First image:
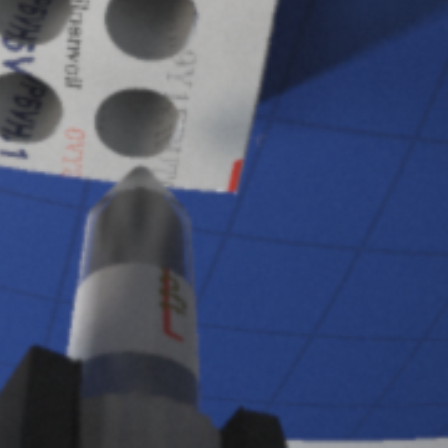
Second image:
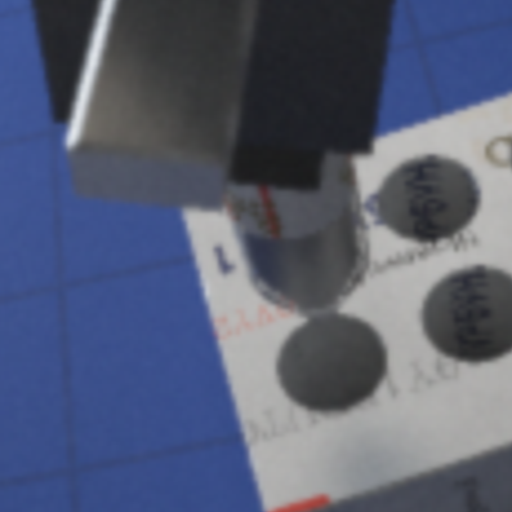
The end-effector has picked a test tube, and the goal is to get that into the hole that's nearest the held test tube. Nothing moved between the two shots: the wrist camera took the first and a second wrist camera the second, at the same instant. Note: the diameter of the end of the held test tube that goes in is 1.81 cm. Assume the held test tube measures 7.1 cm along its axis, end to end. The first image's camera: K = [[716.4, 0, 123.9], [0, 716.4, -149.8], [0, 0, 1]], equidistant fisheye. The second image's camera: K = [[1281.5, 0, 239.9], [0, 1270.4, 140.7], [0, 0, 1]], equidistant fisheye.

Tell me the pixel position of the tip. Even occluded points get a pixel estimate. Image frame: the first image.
x=140, y=175

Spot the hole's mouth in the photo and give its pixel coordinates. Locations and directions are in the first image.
x=137, y=124

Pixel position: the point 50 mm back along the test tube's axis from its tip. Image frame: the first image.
x=132, y=376

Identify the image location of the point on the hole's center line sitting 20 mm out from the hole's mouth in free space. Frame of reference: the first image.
x=133, y=180

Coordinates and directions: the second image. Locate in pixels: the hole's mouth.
x=331, y=362

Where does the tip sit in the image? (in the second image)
x=321, y=311

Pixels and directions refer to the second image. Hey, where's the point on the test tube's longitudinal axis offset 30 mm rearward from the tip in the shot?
x=293, y=203

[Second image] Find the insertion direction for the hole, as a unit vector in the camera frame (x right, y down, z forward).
[0.22, 0.60, 0.77]

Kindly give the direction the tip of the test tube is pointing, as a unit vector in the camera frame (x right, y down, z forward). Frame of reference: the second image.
[0.18, 0.60, 0.78]

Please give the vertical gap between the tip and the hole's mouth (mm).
19 mm

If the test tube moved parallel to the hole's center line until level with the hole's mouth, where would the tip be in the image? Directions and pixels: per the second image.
x=340, y=367

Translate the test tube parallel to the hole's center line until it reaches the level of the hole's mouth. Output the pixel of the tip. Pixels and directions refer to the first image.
x=144, y=120

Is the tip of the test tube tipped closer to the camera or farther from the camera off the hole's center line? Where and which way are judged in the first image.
Farther

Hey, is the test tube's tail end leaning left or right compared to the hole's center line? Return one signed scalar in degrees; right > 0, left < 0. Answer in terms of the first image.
1

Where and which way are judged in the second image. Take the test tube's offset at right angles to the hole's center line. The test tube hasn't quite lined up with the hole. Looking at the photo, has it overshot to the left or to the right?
It has overshot to the right.

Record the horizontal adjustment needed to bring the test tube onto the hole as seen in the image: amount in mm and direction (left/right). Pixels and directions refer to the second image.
1 mm left
